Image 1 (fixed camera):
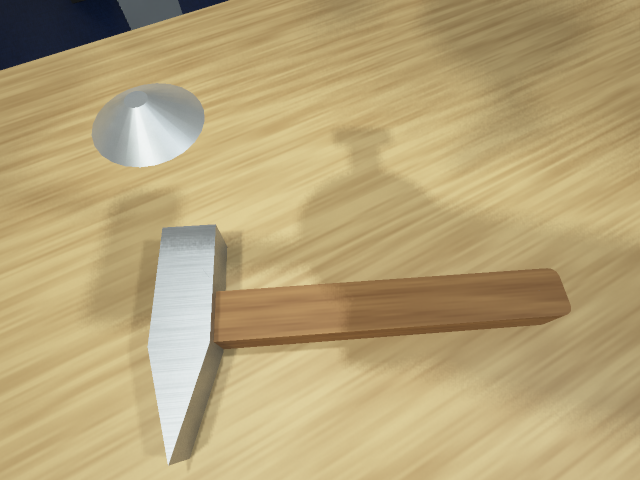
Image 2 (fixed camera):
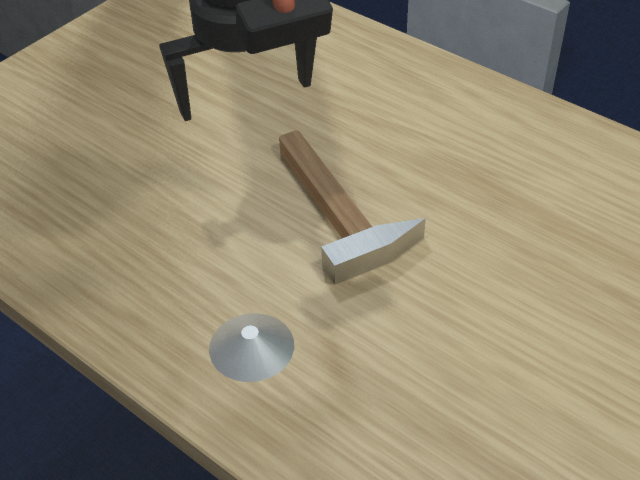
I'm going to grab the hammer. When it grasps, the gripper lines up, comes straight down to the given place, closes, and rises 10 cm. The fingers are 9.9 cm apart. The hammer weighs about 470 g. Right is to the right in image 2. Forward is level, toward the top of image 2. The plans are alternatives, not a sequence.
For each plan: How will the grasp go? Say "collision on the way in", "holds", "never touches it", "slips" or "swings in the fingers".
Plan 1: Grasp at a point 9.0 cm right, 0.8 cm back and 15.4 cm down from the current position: holds
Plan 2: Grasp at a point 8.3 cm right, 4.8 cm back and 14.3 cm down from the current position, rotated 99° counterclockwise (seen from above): holds
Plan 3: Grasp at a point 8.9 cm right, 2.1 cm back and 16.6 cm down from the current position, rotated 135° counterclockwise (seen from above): collision on the way in
